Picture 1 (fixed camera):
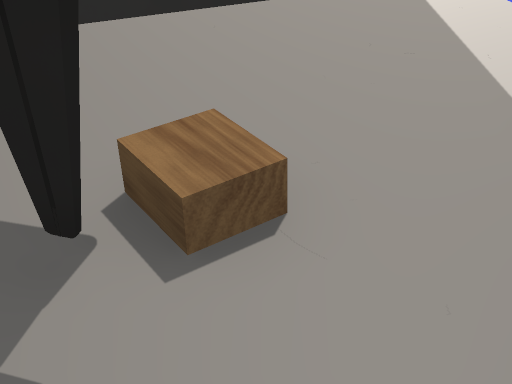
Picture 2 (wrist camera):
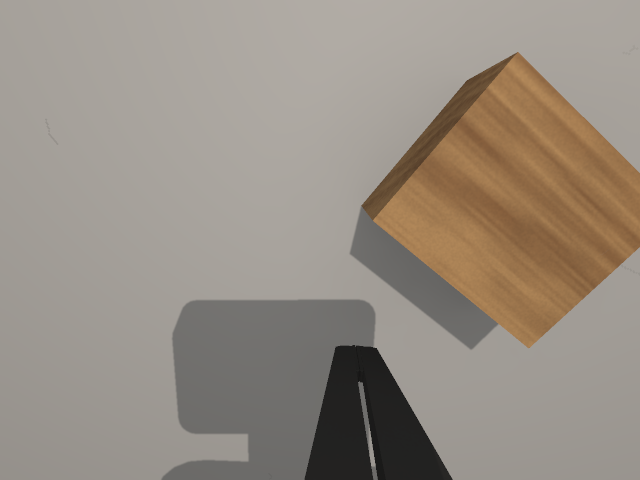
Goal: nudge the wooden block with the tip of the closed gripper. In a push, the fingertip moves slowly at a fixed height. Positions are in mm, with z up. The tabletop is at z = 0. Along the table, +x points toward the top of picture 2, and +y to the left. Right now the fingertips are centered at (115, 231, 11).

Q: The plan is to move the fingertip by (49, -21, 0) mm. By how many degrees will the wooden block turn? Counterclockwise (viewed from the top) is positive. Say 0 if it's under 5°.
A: -13
